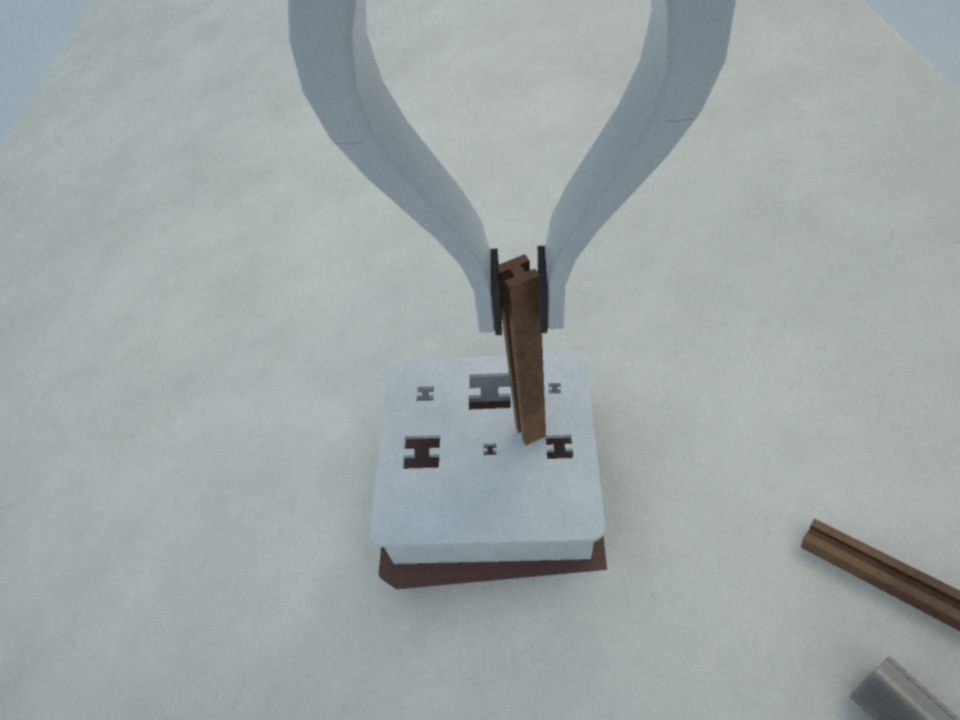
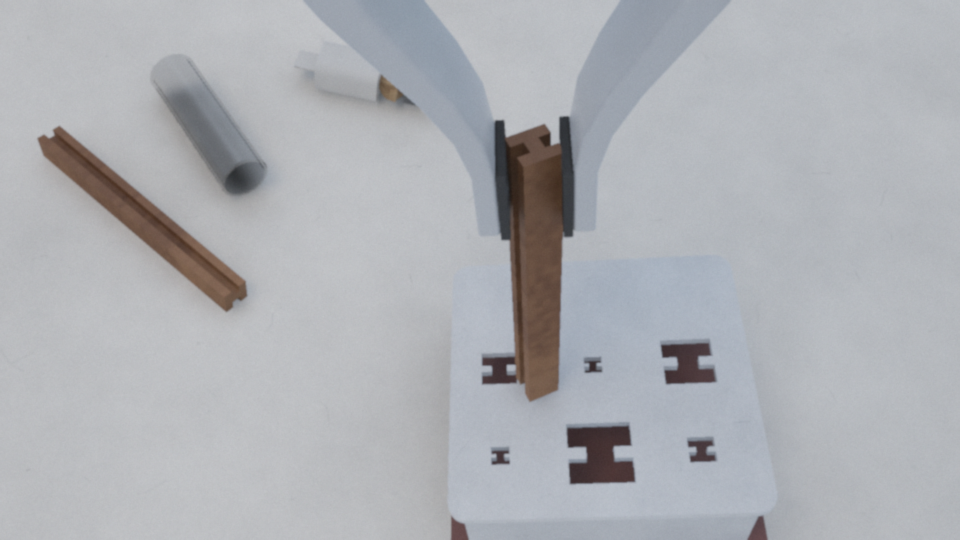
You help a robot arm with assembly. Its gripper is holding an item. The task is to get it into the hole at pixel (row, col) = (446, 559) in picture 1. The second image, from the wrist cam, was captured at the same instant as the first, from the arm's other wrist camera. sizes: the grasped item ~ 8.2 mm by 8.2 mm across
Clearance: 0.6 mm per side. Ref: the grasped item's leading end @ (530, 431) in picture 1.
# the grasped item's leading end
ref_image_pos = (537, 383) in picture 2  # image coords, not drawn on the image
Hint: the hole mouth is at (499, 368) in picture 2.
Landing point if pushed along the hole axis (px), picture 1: (530, 433)

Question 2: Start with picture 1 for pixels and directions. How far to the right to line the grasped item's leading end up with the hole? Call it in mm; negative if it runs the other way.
10.2

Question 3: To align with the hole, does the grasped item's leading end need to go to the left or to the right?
Right

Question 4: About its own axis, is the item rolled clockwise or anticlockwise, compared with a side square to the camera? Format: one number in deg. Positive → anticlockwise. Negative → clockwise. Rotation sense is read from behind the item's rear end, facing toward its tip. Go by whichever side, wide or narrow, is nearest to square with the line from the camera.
22
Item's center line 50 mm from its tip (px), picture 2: (535, 266)
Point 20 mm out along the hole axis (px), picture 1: (560, 418)

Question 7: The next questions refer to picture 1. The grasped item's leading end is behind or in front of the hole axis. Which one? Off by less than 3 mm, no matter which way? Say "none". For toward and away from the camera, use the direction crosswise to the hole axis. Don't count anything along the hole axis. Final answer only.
Behind
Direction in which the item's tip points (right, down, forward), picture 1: [0.10, 0.56, 0.82]

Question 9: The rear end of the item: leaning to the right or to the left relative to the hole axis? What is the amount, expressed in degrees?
Left, 1°

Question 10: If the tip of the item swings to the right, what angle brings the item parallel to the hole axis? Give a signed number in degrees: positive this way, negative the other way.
-1
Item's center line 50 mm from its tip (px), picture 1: (524, 353)
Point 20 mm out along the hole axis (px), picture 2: (494, 328)

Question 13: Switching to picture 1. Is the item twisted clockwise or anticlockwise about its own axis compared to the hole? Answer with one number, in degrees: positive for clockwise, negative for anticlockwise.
-24

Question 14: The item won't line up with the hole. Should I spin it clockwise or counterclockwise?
Spin it 24° clockwise.
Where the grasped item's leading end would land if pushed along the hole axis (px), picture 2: (537, 385)

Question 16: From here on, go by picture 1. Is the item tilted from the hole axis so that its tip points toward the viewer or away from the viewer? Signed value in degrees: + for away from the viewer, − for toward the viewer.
1

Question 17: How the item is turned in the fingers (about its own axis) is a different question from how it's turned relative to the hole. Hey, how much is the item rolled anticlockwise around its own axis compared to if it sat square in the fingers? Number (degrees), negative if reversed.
24

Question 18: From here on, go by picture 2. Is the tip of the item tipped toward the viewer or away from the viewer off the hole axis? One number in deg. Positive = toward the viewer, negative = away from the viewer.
1
